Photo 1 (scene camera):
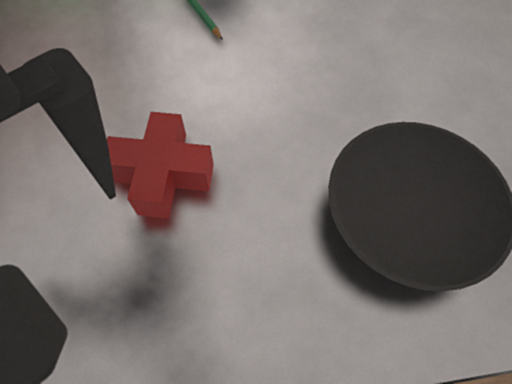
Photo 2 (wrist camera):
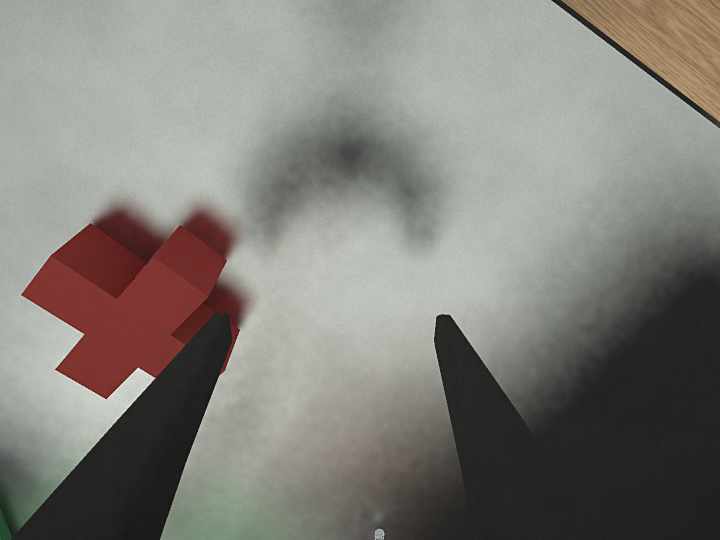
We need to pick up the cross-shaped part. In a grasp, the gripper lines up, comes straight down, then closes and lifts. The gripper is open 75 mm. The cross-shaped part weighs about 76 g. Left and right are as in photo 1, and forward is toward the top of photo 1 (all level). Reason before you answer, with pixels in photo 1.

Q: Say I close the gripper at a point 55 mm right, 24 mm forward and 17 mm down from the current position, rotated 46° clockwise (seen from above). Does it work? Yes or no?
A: Open fingertips: [97, 197] and [202, 210]
Their height above the table: 20 mm
Way in: clear.
The fingers overlap it by 8 mm from their tips.
Width at the pads: 23 mm
Once gripped, the pads press on it head-on.
Weight: about 76 g
Center of mass: [159, 164], 35 mm horizontally from the middle of where it's gripped
The pads can hold that.
Answer: Yes
